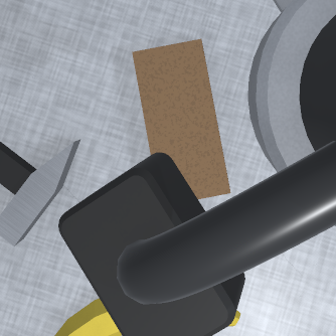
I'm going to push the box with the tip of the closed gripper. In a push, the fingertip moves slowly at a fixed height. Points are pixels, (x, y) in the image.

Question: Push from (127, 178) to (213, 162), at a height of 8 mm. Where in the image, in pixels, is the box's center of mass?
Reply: (181, 121)

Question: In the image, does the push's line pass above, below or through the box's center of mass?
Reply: Below it

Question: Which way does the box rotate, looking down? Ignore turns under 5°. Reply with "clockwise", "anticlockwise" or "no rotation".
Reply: anticlockwise
